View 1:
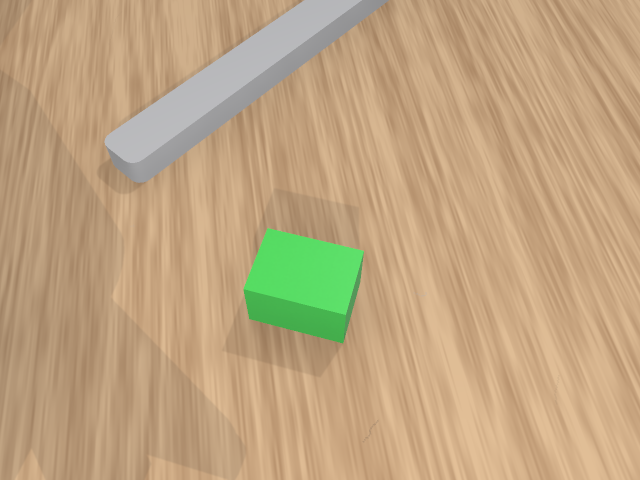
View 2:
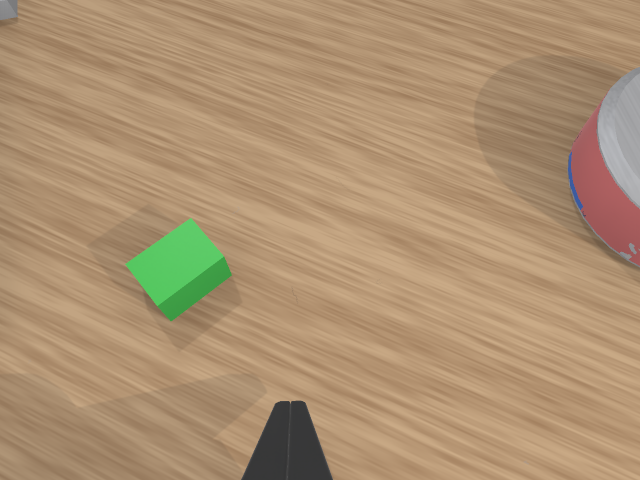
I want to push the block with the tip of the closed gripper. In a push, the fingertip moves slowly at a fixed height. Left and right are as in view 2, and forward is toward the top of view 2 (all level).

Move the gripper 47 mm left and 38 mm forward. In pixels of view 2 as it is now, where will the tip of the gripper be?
(159, 293)

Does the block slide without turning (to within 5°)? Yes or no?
No
